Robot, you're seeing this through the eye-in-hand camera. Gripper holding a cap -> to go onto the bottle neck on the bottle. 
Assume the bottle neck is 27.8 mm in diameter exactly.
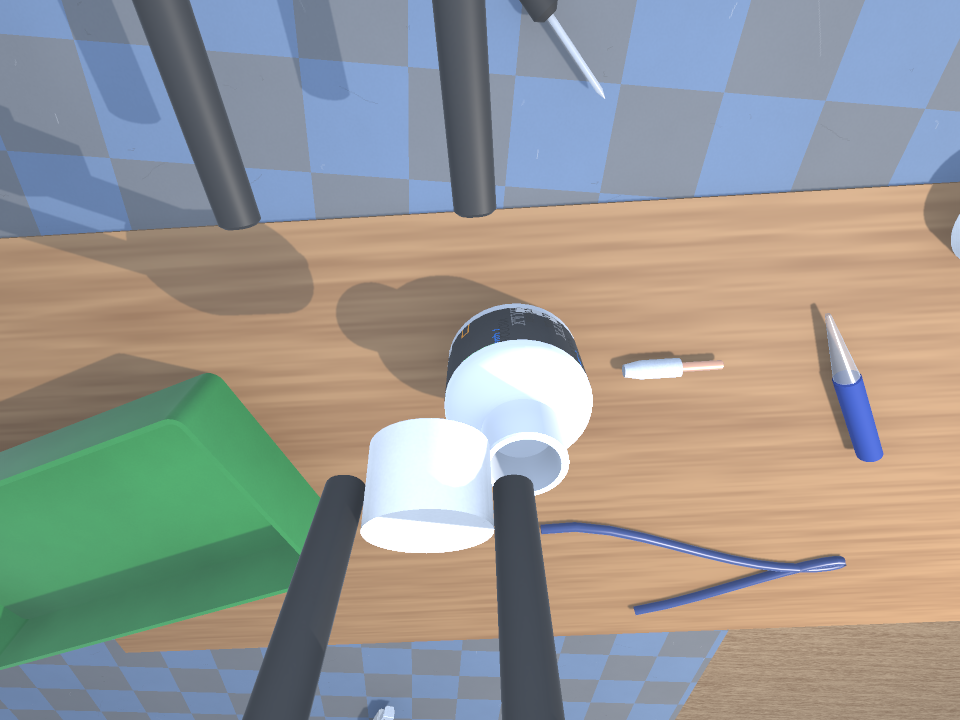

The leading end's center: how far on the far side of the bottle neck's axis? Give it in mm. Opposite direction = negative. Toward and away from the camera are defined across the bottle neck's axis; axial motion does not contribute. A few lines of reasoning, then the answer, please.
Leading end at [430, 447], bottle neck at [525, 466]
Gap along the axis ≈ 9.0 mm
Pushed straight on, it lands at [432, 427]
Its miss has a component of 40.7 px toward the camera
Scale that way ≈ 2.46 px/mm
Offset = 40.7 / 2.46 = 16.5 mm
Answer: -16.5
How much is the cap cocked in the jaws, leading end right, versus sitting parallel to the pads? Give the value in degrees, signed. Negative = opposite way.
-2
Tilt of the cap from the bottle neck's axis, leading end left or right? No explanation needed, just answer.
left
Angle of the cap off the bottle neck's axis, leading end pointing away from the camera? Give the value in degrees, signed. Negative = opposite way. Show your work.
Leading end at [430, 447]
20 mm back along its center line: [428, 517]
If it were straight, that would be at [423, 502]
The difference has a component of 19.4 px away from the camera
At about 2.74 px/mm, that's 19.4 / 2.74 = 7.1 mm
Its tail end leans asin(7.1 / 20) = 21° that way, so its leading end points toward the camera
Answer: -21
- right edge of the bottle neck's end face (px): [567, 466]
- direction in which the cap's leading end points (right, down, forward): [-0.04, -0.79, 0.61]
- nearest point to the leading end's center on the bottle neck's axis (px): [528, 488]
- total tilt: 21°
